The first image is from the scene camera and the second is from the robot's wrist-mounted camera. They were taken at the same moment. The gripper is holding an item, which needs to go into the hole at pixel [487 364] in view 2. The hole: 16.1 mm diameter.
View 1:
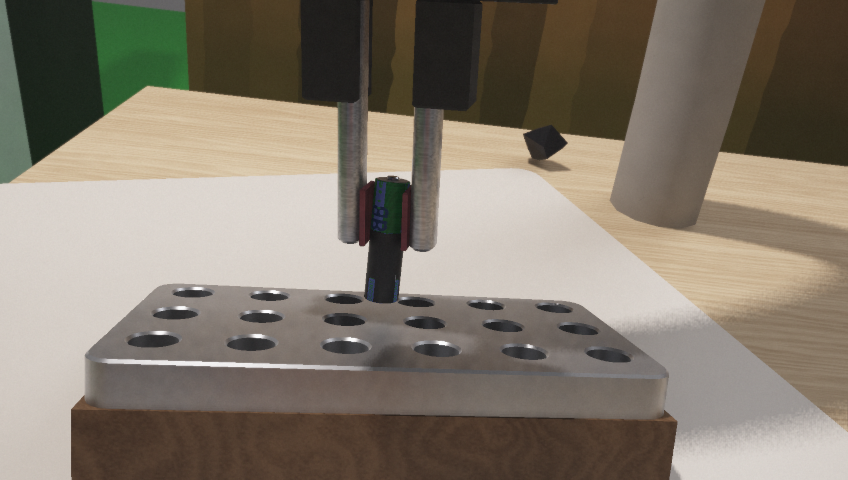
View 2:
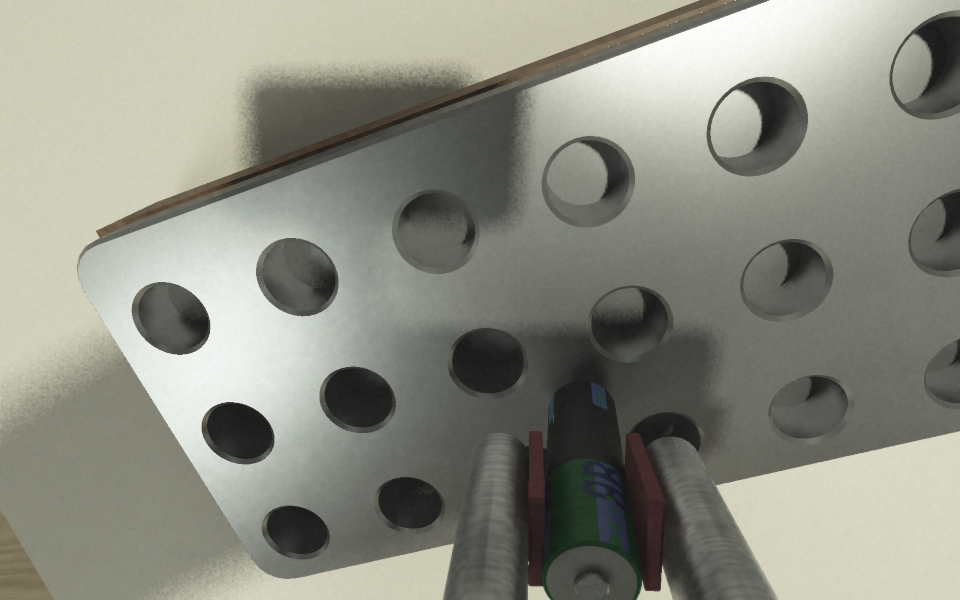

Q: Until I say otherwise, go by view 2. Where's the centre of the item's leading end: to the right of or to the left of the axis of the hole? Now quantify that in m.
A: right, 0.021 m
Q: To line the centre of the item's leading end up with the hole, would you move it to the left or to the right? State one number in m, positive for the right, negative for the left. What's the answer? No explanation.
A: -0.021
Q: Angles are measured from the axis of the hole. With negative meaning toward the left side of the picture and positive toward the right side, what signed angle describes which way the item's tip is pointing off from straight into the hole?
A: +3°
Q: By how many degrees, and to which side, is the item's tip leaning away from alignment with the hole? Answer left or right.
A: 3 degrees, right
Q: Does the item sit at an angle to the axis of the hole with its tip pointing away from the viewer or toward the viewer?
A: away
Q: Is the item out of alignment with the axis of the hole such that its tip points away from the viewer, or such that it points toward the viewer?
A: away
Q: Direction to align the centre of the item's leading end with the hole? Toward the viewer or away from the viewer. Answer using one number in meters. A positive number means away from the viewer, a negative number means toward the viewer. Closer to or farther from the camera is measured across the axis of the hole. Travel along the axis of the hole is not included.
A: -0.008
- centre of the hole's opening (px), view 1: (425, 322)
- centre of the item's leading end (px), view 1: (381, 298)
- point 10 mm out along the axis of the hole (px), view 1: (427, 298)
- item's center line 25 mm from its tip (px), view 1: (386, 240)
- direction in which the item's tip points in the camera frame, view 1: [-0.11, 0.97, 0.23]
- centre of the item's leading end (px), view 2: (581, 409)
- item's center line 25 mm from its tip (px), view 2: (585, 478)
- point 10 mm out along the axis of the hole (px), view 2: (484, 387)
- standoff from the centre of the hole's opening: 0.006 m
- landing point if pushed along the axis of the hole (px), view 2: (580, 396)
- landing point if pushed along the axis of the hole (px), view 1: (380, 311)
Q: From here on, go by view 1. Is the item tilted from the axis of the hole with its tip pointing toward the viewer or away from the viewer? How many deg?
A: away, 4 degrees
